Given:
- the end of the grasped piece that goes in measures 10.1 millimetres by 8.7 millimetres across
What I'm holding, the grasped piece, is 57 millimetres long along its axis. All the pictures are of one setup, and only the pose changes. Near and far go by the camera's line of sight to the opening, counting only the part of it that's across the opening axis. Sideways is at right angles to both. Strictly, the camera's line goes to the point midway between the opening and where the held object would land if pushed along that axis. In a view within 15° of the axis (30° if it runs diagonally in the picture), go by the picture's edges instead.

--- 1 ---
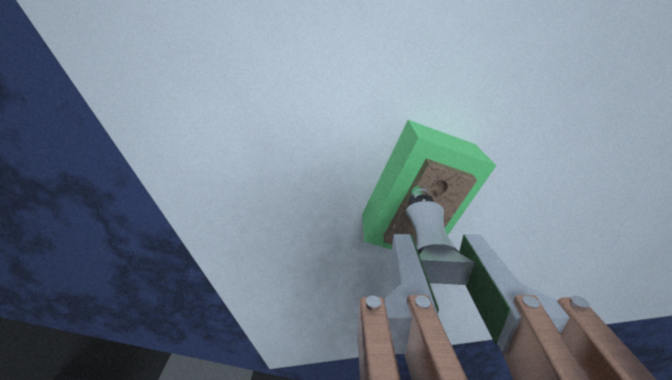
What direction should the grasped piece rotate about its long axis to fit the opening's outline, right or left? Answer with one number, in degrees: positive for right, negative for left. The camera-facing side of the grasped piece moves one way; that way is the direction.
19
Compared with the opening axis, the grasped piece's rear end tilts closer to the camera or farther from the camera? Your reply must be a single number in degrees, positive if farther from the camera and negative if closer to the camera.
2

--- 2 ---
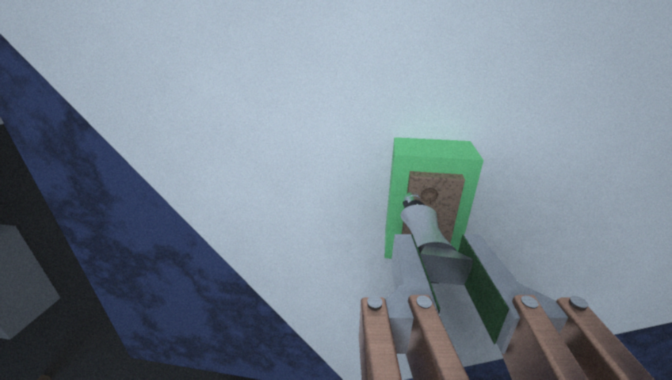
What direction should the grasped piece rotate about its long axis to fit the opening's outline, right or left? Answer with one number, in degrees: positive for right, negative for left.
-9

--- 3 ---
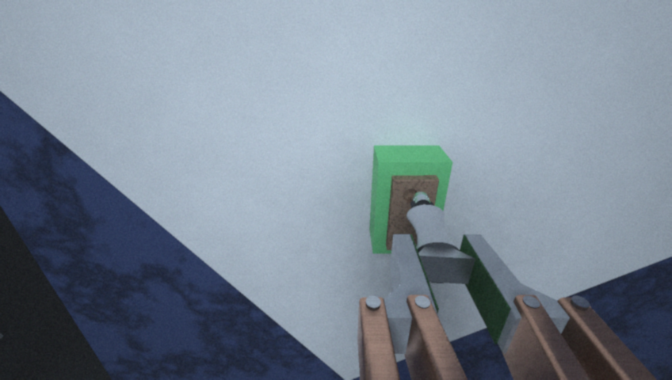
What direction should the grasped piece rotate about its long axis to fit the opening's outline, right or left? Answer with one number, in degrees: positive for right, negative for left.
-1
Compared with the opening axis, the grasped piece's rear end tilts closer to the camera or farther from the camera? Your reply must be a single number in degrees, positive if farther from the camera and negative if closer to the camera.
-2
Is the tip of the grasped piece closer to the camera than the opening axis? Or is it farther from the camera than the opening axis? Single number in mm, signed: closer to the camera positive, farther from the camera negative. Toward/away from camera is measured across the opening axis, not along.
11.8

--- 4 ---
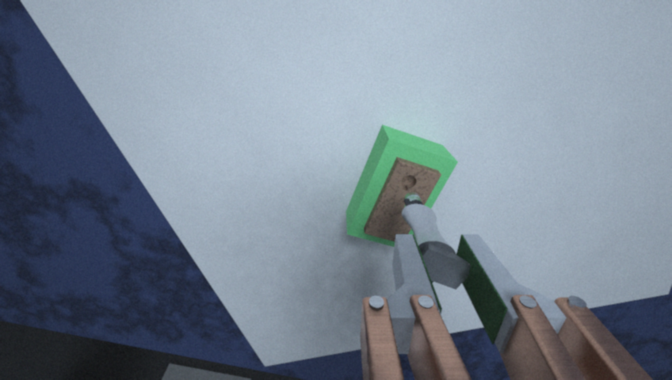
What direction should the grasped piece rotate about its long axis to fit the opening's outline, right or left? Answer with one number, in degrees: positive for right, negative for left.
-6
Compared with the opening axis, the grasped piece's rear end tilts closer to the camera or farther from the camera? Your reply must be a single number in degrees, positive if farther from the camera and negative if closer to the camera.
0
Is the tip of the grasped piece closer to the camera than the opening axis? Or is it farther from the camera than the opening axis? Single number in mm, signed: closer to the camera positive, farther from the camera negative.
2.9

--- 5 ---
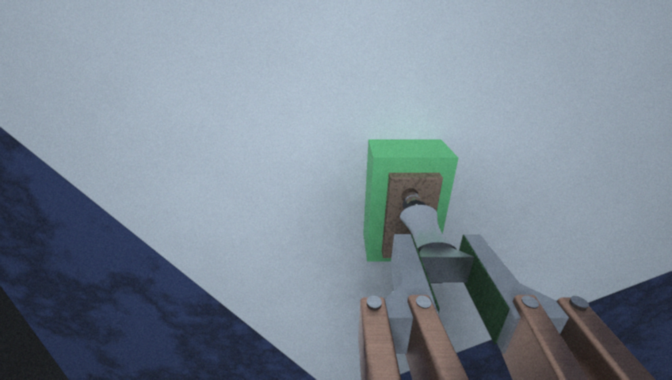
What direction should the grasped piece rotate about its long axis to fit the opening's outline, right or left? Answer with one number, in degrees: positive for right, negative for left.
0
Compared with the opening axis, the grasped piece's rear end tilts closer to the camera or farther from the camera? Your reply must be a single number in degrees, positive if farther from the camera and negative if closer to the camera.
0
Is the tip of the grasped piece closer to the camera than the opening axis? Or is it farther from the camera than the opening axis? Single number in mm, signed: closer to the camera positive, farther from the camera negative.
0.0

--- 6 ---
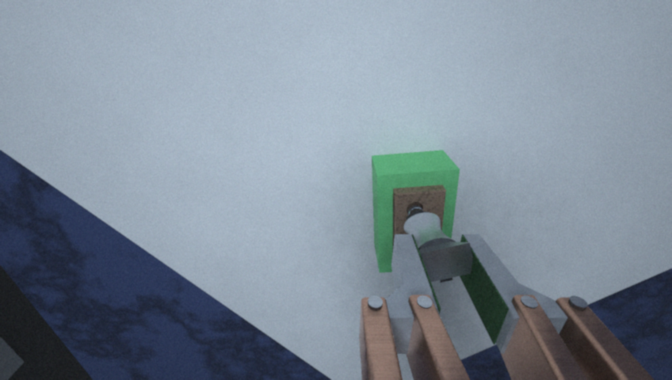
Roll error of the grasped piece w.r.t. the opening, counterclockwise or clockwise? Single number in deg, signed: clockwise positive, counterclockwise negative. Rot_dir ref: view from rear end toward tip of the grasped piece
-12
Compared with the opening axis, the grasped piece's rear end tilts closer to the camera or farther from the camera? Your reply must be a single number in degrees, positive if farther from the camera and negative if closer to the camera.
-12
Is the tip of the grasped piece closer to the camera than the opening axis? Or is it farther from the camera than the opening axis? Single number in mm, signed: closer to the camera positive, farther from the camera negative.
1.6

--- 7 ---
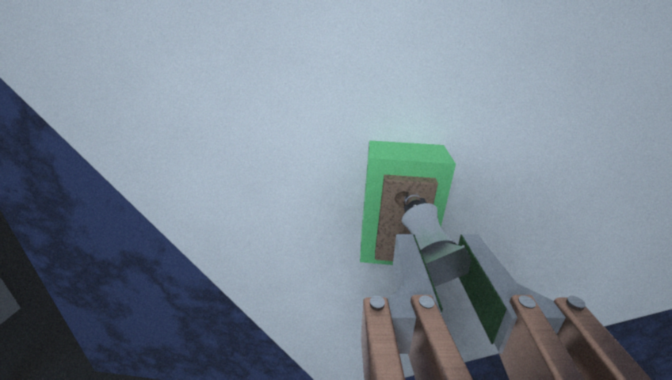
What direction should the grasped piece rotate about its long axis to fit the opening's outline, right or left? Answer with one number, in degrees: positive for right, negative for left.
33
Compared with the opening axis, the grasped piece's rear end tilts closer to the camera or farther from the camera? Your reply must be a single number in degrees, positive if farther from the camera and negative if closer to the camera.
2

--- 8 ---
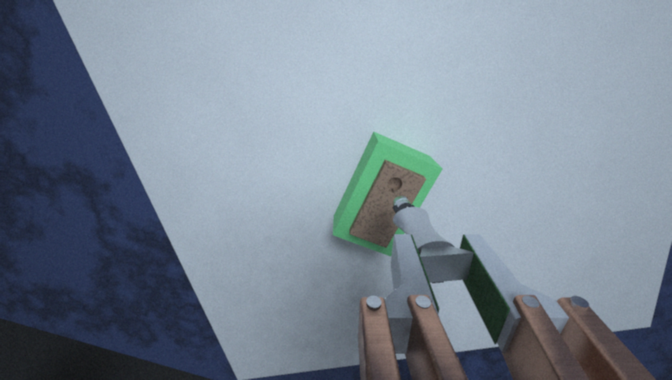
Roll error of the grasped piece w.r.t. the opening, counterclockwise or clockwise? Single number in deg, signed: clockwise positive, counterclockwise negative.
-23
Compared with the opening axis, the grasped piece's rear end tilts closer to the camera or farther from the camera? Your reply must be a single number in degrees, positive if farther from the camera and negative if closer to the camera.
6
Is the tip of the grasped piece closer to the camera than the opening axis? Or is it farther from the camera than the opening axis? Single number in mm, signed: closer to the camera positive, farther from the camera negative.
1.4
